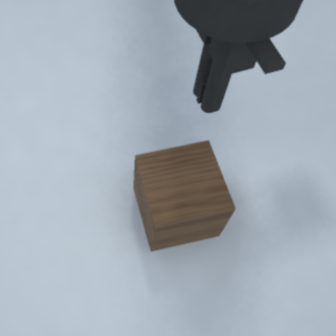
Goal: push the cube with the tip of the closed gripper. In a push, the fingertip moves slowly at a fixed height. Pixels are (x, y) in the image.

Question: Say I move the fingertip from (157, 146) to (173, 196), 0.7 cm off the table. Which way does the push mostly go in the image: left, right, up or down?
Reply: down

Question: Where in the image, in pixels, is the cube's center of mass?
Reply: (178, 197)

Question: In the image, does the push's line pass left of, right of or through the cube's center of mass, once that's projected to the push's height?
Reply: Through it

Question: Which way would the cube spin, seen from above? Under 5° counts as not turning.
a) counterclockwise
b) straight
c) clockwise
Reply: b
